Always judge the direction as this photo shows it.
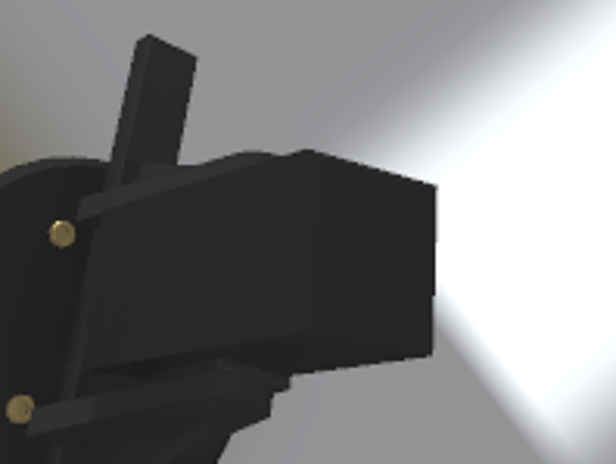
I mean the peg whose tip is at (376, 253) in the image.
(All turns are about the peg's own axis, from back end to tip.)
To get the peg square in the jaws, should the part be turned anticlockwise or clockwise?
Clockwise
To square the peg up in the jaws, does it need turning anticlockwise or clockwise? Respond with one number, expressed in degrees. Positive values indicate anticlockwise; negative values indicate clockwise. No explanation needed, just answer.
-9
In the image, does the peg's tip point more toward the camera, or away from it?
Toward
